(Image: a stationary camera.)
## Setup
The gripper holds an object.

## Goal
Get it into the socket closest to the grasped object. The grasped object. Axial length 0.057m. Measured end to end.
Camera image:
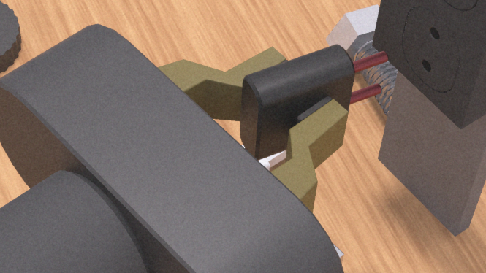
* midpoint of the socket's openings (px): [430, 50]
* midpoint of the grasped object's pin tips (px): [382, 72]
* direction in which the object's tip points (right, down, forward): [0.91, -0.33, 0.26]
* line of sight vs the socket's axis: 57.5°
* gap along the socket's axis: 22.5 mm
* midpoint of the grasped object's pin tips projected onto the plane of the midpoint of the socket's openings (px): [426, 46]
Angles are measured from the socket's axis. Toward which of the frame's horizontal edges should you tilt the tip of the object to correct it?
Toward the top edge
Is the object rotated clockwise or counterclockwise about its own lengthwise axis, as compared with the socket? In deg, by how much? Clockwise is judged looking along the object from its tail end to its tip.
0.1° counterclockwise
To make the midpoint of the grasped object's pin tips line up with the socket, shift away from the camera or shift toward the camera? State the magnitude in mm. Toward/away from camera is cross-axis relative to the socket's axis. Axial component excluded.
0.9 mm toward
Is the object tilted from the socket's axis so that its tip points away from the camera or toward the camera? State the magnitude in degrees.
6.1° toward
